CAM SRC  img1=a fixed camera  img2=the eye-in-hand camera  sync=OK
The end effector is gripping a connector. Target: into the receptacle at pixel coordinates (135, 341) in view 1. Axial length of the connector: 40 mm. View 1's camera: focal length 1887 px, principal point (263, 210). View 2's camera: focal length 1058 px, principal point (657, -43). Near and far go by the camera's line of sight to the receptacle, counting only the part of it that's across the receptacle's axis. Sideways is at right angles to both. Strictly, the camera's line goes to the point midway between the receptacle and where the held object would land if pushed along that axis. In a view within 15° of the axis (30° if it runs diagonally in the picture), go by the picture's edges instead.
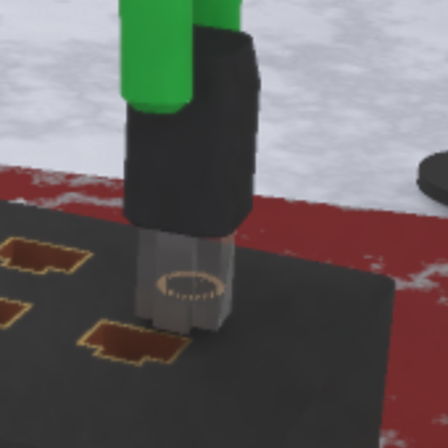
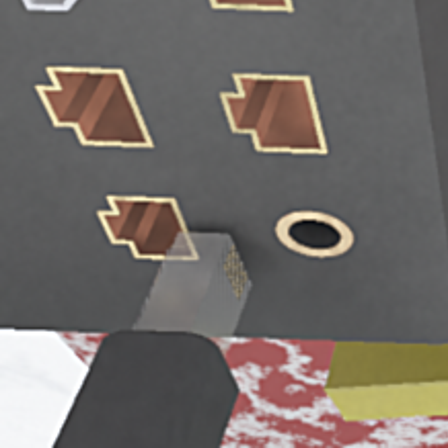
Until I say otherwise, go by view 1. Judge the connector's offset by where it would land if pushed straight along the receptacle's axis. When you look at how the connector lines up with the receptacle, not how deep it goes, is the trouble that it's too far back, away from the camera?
Yes

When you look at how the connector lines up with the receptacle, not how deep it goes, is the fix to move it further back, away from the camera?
No

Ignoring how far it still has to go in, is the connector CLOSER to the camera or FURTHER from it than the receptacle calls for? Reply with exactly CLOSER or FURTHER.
FURTHER

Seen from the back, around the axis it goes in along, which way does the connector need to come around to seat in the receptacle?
Clockwise

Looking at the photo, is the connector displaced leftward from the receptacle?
No

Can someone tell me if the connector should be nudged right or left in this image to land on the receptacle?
It should be nudged left.
